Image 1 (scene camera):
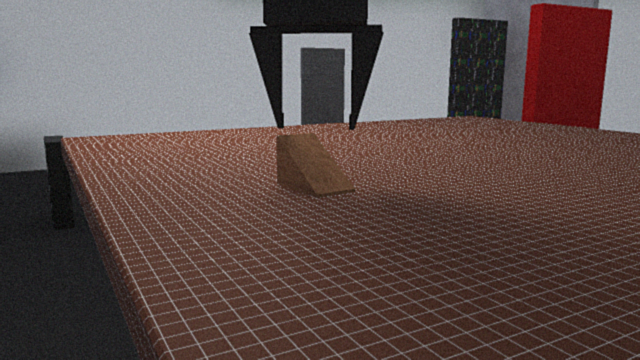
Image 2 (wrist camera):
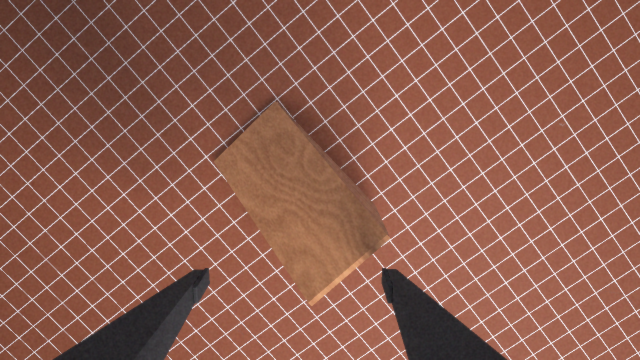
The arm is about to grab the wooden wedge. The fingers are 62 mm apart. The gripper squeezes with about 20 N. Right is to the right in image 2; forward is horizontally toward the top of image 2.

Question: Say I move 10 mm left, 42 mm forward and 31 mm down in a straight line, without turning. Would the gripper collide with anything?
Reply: Yes
